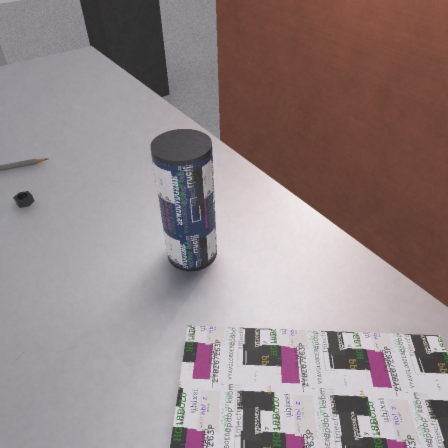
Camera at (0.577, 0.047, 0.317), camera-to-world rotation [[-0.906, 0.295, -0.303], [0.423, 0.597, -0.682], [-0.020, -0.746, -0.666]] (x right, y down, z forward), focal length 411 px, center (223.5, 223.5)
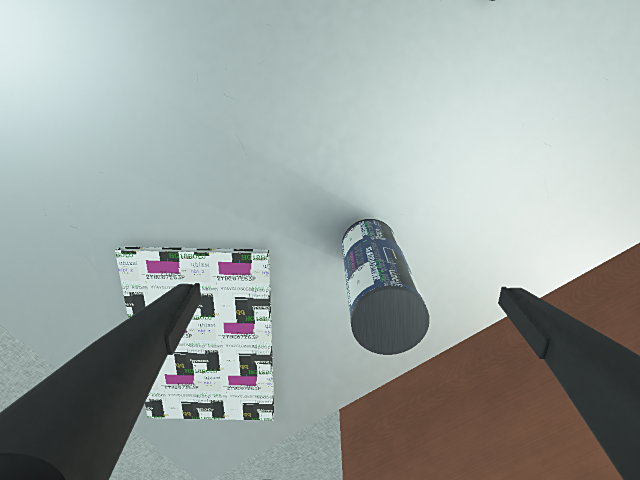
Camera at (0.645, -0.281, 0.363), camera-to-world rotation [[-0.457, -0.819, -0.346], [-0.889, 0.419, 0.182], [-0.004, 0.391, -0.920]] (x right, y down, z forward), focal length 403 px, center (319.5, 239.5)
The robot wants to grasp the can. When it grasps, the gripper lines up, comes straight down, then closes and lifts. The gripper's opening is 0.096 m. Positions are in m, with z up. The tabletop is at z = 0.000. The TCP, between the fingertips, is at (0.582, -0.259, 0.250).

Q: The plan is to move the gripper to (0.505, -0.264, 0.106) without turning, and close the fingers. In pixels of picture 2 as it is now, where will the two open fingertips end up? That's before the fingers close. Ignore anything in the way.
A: (322, 268) and (457, 270)

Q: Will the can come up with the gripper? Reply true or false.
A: false
